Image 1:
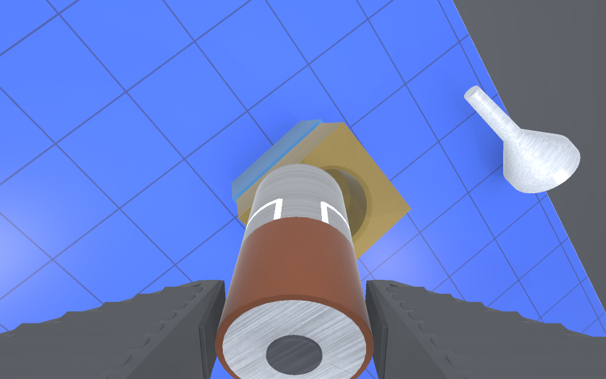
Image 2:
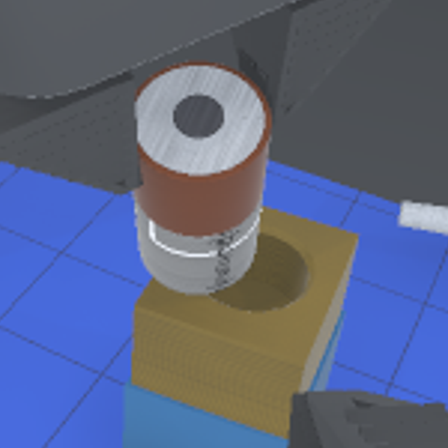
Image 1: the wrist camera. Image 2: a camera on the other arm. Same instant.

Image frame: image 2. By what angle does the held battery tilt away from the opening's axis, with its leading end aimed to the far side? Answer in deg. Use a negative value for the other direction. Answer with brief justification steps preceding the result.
If it were straight, the held battery would be seen about 48° from end-on
It's seen about 27° from end-on
Its back end leans 48 - 27 = 21° to the near side, so its leading end points to the far side
=> 21
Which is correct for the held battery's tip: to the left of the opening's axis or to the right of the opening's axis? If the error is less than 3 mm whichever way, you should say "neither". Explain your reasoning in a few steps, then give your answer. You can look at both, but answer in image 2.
Leading end at (197, 241), opening at (251, 265)
Gap along the axis ≈ 10.1 mm
Pushed straight in, it lands at (195, 267)
Its miss has a component of 56.3 px left
Scale that way ≈ 3.46 px/mm
Offset = 56.3 / 3.46 = 16.3 mm
=> left
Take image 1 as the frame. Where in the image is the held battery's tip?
(299, 203)
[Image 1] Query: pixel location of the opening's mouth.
(330, 209)
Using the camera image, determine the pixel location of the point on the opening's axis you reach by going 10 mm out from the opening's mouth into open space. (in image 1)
(338, 216)
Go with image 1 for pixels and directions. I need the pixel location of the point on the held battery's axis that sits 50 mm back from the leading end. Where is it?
(295, 310)
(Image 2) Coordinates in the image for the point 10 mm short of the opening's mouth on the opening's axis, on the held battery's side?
(255, 239)
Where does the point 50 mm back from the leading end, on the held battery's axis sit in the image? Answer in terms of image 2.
(198, 144)
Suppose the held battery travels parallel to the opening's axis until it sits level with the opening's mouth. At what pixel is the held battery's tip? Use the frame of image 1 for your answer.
(293, 198)
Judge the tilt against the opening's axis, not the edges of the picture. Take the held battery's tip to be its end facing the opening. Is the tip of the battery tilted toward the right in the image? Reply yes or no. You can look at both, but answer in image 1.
yes
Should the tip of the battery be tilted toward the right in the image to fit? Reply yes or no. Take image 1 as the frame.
no
